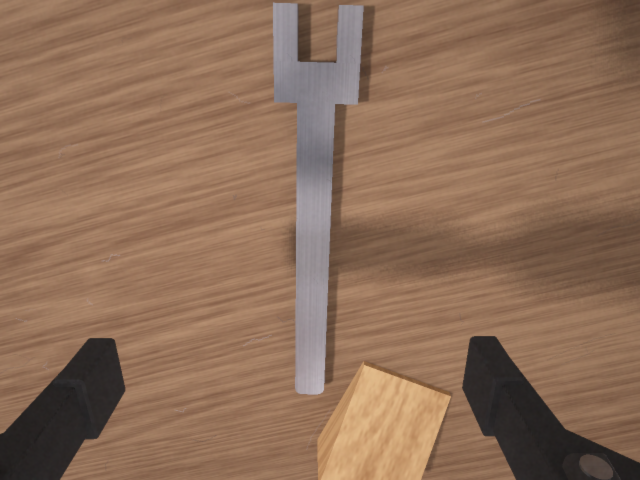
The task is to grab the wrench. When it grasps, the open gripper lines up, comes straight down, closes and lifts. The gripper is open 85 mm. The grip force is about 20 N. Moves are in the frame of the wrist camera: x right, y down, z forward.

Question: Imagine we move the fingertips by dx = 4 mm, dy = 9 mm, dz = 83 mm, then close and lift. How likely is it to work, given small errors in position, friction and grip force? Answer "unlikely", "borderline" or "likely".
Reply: likely
